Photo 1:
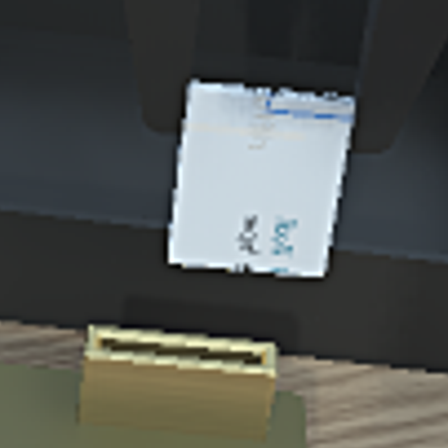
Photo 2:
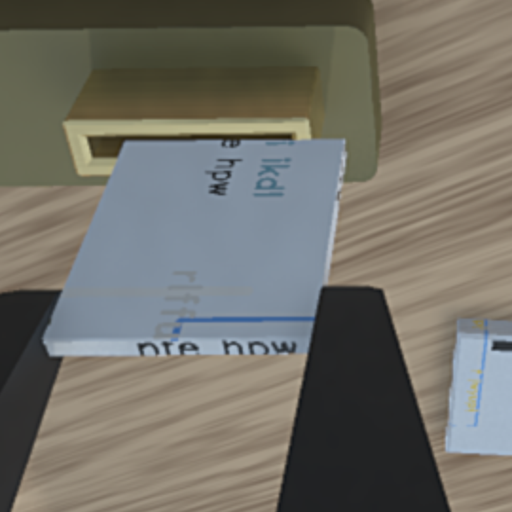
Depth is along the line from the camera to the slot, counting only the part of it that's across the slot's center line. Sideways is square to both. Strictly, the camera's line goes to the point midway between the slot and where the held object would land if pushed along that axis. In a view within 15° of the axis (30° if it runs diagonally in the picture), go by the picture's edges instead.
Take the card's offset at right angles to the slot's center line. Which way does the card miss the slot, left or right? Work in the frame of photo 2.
right
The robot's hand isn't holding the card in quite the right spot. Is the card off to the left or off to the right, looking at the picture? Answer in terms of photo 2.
It's off to the right.
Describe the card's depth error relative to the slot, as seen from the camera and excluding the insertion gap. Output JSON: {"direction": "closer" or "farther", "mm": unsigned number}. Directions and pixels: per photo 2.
{"direction": "closer", "mm": 9.9}
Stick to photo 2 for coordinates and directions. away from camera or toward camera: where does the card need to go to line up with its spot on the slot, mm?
away from camera, 9.9 mm
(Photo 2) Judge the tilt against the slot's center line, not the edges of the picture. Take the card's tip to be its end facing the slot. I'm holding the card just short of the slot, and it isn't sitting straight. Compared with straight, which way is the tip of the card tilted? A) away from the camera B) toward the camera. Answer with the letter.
B
